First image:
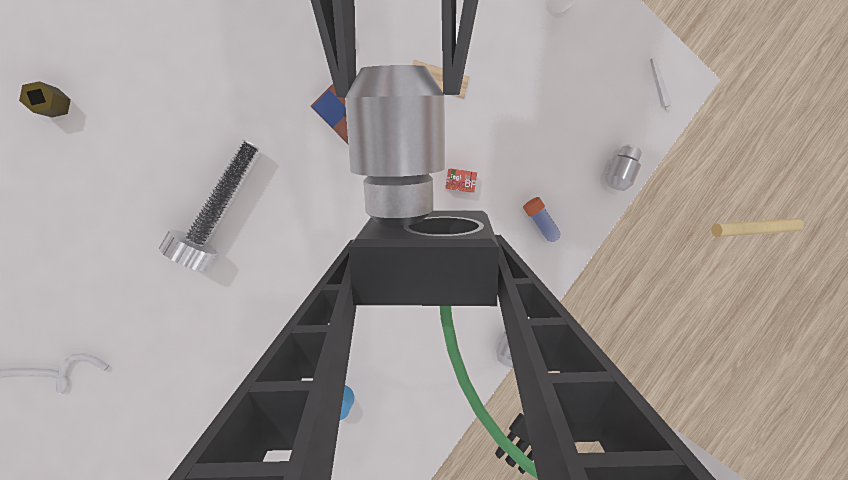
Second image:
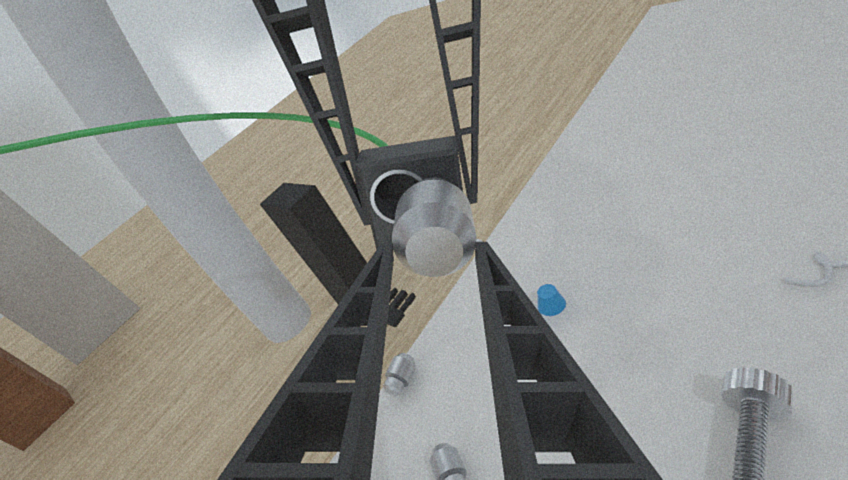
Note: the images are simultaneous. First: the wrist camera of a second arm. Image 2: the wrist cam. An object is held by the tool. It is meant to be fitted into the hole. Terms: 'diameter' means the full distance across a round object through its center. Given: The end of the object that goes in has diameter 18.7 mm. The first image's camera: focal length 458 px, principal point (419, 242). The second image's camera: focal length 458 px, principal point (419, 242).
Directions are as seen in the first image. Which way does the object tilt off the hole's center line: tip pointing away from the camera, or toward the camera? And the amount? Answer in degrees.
away, 1 degree
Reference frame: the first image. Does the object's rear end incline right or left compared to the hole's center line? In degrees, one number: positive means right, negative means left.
0
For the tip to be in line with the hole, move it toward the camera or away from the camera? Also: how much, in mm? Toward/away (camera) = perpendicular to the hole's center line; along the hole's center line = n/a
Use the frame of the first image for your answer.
toward, 2.6 mm
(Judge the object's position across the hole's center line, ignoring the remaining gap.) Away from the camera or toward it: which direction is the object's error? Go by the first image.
Away from the camera.
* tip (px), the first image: (399, 219)
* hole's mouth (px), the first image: (443, 225)
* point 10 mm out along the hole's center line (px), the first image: (443, 189)
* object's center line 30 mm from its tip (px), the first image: (395, 106)
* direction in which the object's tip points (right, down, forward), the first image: [0.03, 0.95, 0.30]
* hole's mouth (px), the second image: (399, 197)
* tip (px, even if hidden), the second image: (433, 199)
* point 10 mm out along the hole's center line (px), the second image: (398, 209)
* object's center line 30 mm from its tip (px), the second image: (434, 237)
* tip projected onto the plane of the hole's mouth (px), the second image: (433, 197)
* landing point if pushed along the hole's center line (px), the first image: (400, 224)
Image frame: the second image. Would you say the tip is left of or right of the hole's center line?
right
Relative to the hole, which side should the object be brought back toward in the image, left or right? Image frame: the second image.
Left
